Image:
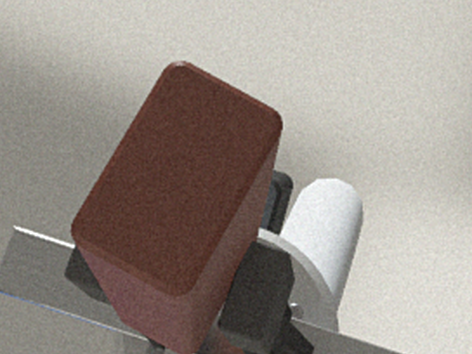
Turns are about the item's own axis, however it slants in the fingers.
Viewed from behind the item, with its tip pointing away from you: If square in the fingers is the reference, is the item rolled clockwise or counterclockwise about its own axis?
counterclockwise
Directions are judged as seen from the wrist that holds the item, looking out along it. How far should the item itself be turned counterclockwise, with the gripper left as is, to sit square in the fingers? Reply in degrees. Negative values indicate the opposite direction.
-10.0
